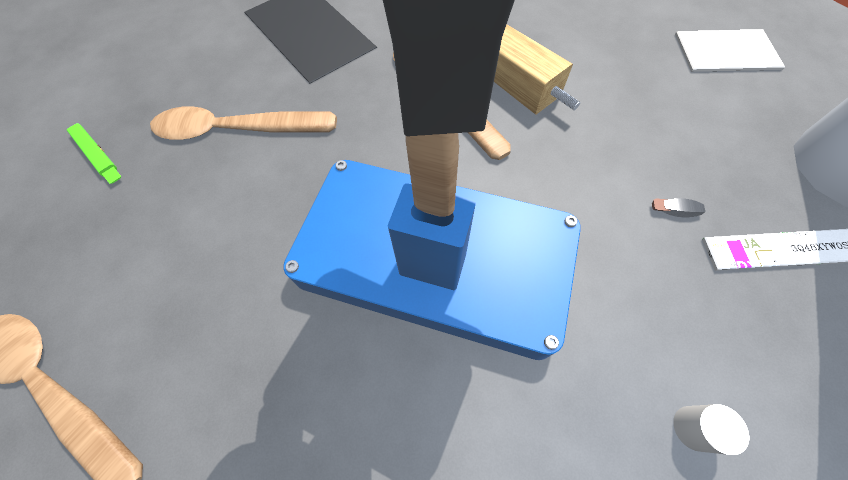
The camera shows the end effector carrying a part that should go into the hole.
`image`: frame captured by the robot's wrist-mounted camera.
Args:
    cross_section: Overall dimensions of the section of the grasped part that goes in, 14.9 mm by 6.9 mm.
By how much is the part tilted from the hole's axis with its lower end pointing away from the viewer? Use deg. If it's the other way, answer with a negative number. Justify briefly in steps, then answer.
If it were straight, the part would be seen about 30° from end-on
It's seen about 27° from end-on
Its upper end leans 30 - 27 = 3° toward the viewer, so its lower end points away from the viewer
Answer: 3

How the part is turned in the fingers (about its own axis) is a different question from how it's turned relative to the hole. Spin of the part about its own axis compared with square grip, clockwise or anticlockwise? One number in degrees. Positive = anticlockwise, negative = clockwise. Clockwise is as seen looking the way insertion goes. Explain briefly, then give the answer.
Across its lower end, its midline runs from x=422, y=206 to x=445, y=212
Square in the fingers, that would run from x=422, y=210 to x=446, y=208
So it's rolled about 21° clockwise
Answer: -21

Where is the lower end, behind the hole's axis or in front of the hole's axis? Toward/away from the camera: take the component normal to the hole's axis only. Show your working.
Lower end at x=434, y=209, hole at x=432, y=213
Gap along the axis ≈ 0.3 mm
Pushed straight in, it lands at x=434, y=210
Its miss has a component of 3.7 px away from the viewer
Scale that way ≈ 2.38 px/mm
Offset = 3.7 / 2.38 = 1.6 mm
Answer: behind
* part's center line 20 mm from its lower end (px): x=433, y=181
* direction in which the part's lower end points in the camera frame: [0.04, 0.38, 0.92]
